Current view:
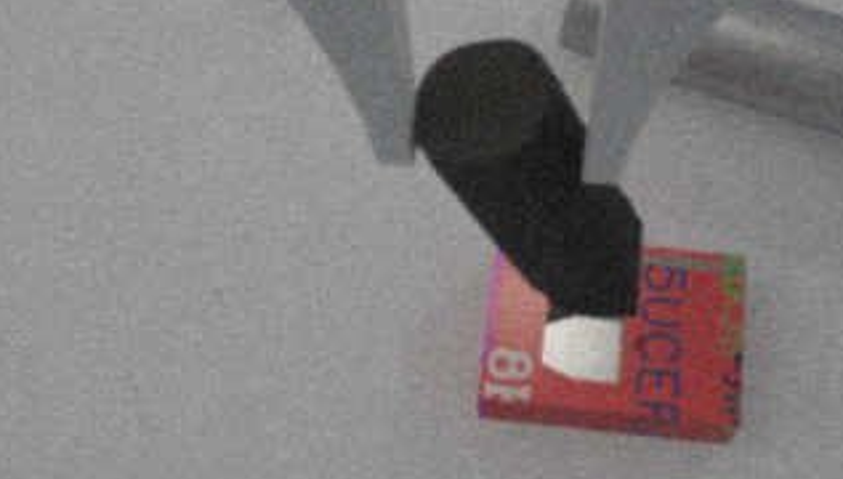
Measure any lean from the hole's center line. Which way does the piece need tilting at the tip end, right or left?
Left
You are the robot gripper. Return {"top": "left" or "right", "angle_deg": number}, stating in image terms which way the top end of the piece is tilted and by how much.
{"top": "left", "angle_deg": 20}
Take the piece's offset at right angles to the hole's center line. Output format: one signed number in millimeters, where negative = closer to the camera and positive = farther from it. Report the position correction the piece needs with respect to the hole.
1
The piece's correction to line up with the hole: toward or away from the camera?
Away
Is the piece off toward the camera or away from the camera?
toward the camera
